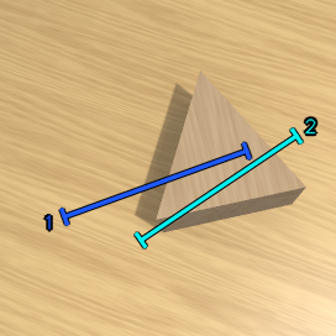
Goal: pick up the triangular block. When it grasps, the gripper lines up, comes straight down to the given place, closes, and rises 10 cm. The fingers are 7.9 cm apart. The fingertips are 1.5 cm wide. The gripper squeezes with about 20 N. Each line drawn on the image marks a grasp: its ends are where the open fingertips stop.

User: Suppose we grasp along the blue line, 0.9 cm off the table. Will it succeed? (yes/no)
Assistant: no
